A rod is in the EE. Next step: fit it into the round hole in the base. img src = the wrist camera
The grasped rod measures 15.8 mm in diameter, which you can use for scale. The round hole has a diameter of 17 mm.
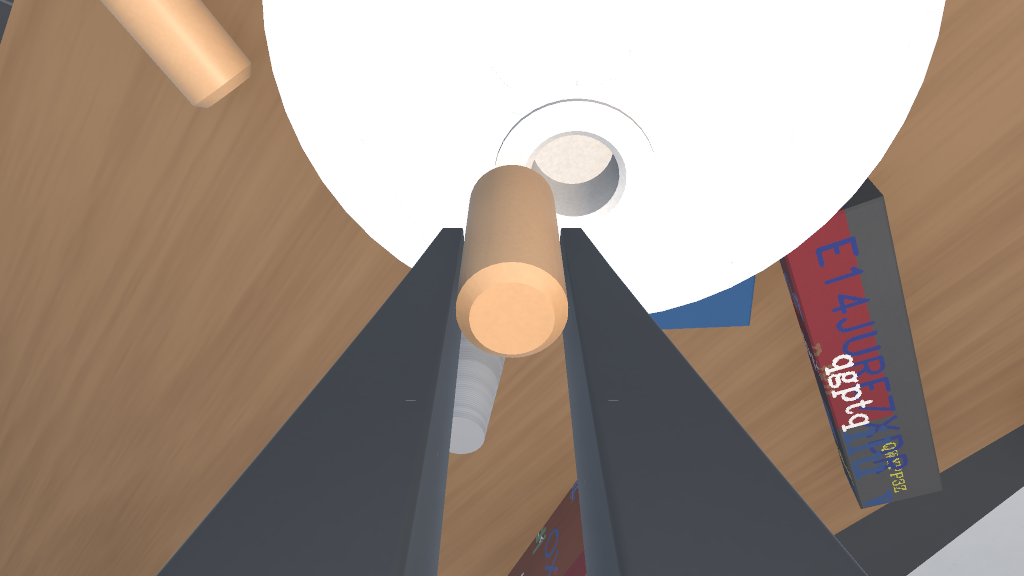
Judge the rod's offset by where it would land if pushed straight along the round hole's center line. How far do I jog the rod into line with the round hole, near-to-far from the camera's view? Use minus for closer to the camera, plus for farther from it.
-3.0 mm

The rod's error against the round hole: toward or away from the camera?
Away

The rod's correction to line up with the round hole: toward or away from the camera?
Toward

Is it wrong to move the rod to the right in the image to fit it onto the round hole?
No

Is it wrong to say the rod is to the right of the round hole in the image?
Yes

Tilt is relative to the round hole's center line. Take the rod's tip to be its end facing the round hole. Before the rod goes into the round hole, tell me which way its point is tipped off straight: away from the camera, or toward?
Away

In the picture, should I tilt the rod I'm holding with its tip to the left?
No

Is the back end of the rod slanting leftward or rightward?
It slants rightward.

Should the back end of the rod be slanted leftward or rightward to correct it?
It should be slanted leftward.
